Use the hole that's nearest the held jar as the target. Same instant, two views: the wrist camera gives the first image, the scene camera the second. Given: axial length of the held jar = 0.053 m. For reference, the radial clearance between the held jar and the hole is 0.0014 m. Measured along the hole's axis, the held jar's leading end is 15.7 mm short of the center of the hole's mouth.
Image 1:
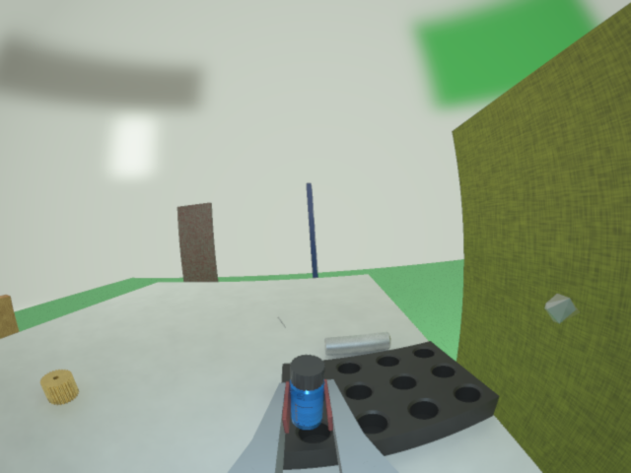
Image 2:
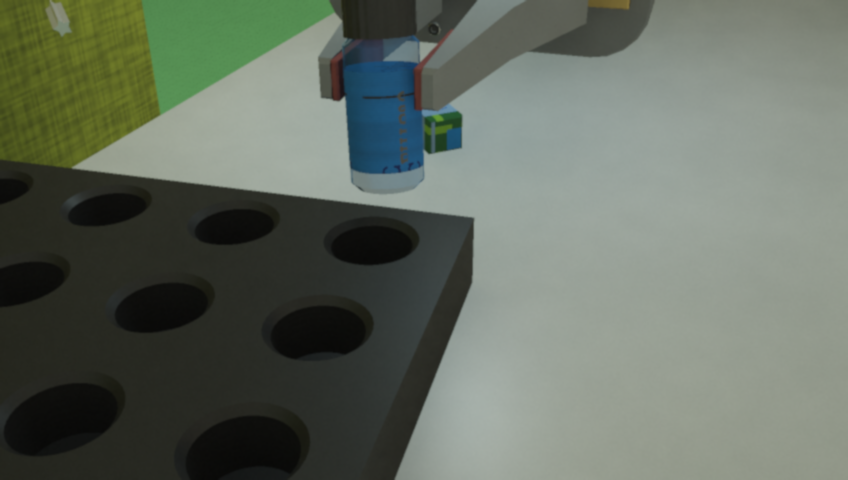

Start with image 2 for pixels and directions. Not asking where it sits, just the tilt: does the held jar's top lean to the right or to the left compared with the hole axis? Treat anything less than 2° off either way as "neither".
neither
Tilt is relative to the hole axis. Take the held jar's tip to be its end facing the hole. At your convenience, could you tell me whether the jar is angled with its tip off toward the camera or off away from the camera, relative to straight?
Toward
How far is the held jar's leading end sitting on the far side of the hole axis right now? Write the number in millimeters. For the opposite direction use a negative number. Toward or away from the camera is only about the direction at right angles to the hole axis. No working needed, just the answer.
2.3
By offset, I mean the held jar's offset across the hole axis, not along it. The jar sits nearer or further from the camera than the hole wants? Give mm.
Further, 2.3 mm.
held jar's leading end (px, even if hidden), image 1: x=306, y=419
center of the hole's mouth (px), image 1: x=314, y=430
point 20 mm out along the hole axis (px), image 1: x=312, y=411
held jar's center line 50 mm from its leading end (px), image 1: x=307, y=368
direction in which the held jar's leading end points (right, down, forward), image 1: [-0.03, 0.98, 0.21]
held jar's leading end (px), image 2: x=388, y=185
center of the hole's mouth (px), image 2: x=371, y=239
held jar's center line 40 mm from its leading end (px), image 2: x=380, y=37
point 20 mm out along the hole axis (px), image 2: x=369, y=175
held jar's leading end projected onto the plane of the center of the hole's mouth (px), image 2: x=389, y=235
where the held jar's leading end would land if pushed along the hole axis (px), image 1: x=308, y=434
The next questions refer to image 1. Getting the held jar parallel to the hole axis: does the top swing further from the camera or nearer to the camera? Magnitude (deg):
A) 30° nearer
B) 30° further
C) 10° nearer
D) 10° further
D
